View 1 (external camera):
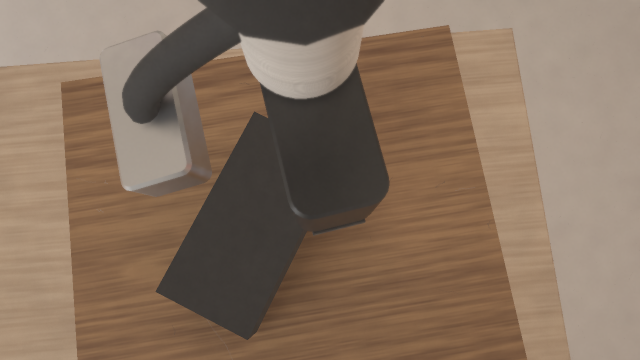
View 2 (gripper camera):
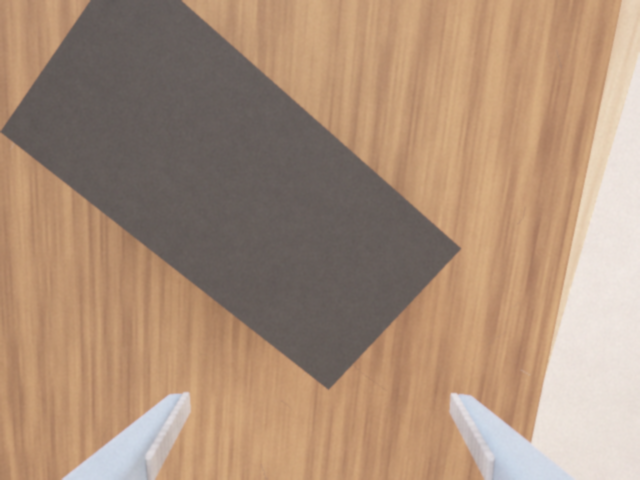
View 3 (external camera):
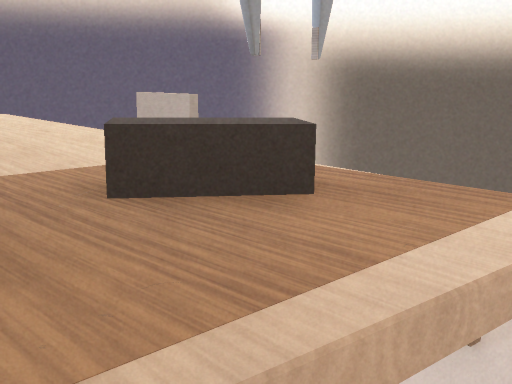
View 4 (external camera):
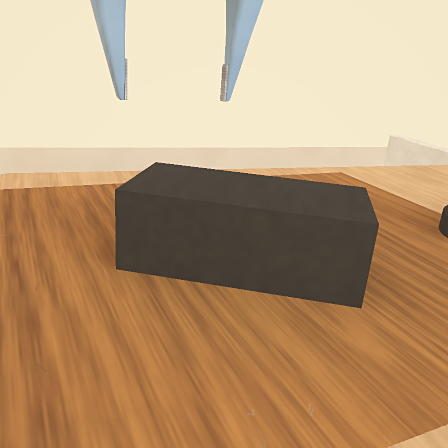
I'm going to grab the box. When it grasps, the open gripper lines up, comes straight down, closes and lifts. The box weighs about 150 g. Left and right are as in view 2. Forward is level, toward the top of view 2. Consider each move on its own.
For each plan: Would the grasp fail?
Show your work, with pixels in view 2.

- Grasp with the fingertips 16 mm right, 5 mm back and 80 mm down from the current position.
Open fingertips: [280, 312] and [429, 313]
Their height above the table: 21 mm
Way in: a finger hits the box at [271, 336].
Answer: Yes

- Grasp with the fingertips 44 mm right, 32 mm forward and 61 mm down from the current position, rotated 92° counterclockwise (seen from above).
Open fingertips: [431, 153] and [429, 323]
Their height above the table: 40 mm
Way in: clear.
The fingers overlap it by 13 mm from their tips.
They meet a corner or a slope.
That's too steep for friction to hold.
Answer: Yes
